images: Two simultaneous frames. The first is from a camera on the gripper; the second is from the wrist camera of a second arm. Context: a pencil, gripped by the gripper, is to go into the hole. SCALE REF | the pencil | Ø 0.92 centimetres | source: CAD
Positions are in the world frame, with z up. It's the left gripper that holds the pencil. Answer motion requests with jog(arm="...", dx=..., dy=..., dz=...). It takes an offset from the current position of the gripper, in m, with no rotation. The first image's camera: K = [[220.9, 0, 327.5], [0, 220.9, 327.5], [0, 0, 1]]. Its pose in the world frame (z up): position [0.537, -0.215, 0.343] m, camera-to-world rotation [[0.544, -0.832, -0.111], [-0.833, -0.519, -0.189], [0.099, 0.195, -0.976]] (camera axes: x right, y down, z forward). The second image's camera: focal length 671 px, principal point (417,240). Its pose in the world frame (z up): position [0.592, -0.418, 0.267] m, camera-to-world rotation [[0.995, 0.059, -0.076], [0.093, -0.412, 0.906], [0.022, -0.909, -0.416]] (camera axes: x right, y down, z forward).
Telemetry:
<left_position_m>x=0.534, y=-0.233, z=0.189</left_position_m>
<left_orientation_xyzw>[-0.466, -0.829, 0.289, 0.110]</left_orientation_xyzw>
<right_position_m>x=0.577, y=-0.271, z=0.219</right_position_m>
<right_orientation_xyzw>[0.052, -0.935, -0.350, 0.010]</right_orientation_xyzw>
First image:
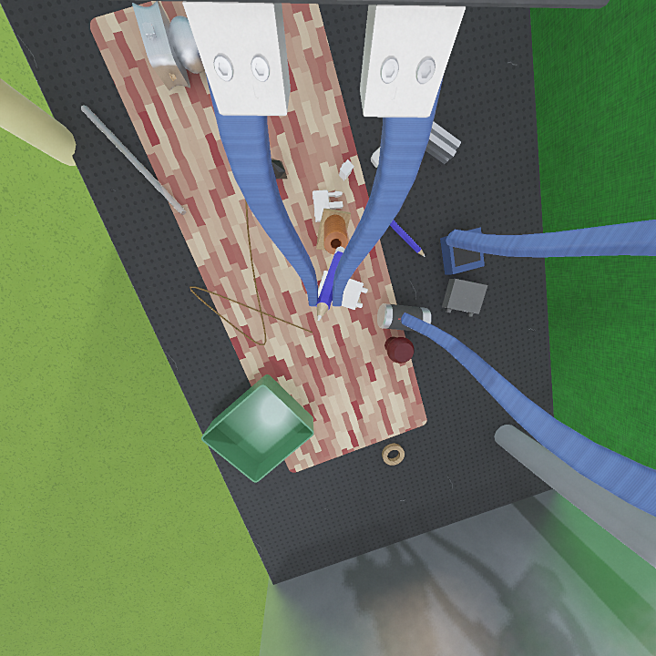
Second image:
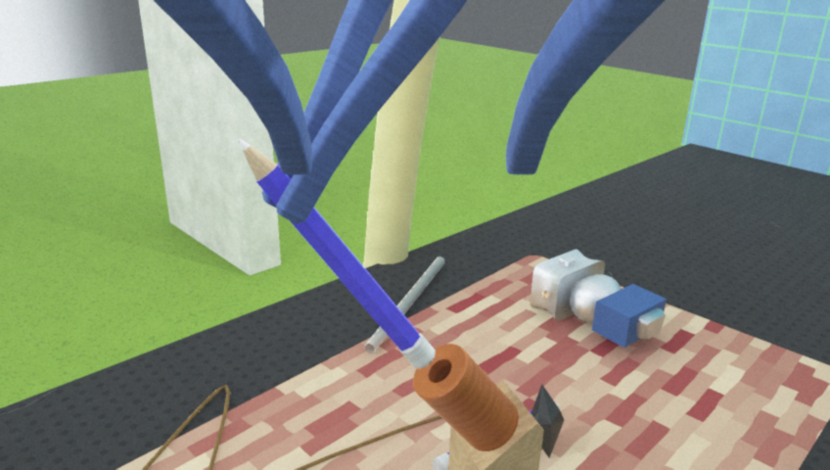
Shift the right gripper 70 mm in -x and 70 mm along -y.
jog(arm="right", dx=-0.070, dy=-0.070, dz=0.000)
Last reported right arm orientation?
[0.052, -0.935, -0.350, 0.010]
